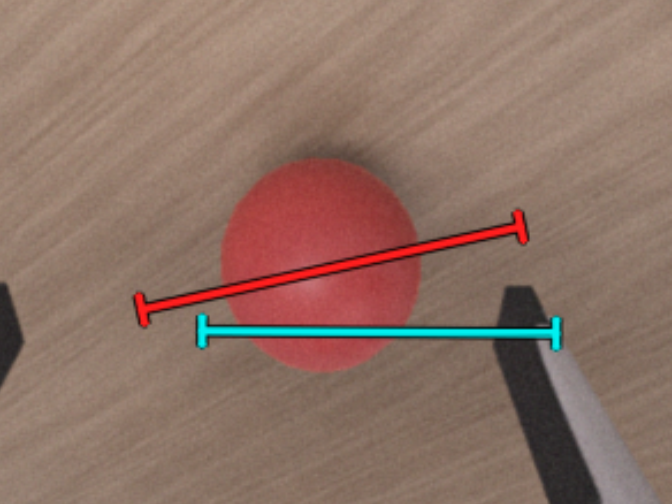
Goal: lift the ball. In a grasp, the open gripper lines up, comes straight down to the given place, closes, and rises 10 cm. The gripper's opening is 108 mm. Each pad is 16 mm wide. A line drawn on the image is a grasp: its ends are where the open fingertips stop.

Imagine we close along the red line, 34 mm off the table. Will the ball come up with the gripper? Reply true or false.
true
